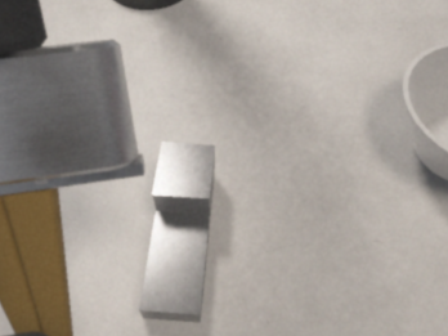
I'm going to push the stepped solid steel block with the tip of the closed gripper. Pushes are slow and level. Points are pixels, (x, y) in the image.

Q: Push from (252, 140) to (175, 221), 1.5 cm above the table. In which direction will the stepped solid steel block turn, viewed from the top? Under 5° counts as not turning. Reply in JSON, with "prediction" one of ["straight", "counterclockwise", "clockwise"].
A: {"prediction": "counterclockwise"}
